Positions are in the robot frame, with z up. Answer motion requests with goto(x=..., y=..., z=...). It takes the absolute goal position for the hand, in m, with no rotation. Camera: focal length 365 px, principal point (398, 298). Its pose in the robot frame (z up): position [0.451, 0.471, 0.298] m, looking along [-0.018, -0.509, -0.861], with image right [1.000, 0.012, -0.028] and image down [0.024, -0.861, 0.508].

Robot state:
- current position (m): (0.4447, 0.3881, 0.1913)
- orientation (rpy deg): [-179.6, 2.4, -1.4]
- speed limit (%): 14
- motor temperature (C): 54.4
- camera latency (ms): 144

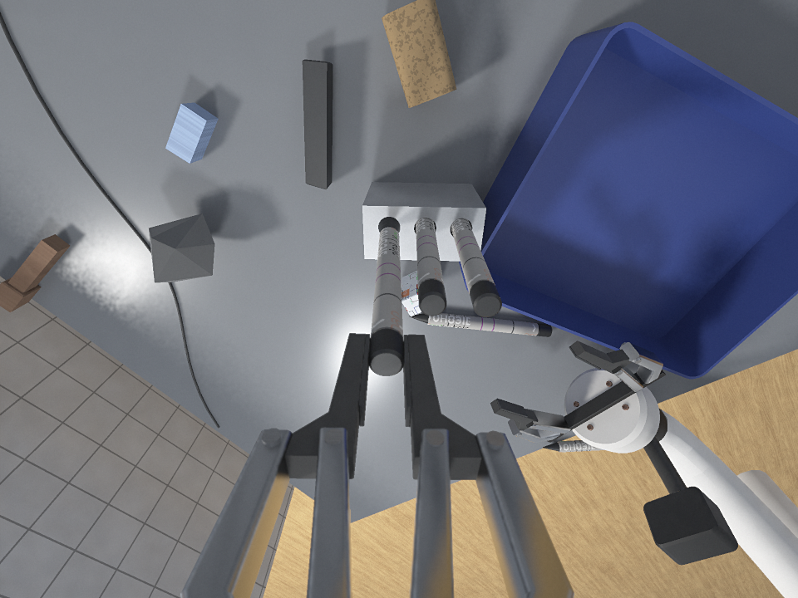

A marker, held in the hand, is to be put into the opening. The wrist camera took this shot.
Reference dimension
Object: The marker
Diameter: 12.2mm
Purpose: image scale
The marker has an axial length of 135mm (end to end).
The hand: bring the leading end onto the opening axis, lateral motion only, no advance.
goto(x=0.4445, y=0.3875, z=0.1913)
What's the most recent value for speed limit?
14%
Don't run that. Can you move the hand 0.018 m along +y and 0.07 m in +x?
goto(x=0.5147, y=0.4061, z=0.1913)
